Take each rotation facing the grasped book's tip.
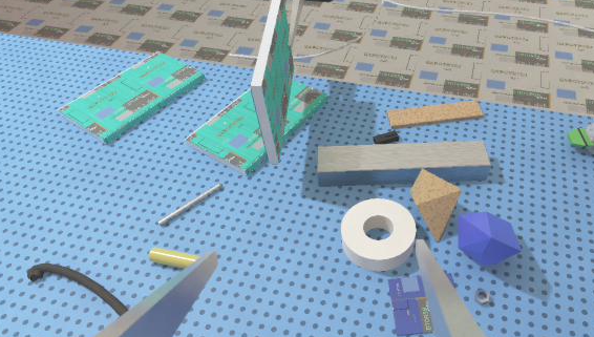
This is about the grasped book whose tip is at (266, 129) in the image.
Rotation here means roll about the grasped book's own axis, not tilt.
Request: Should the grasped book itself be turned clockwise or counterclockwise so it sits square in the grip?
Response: clockwise

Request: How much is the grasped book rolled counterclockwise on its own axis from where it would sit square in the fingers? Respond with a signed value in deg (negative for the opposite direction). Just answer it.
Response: 4

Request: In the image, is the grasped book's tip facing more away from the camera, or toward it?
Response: toward
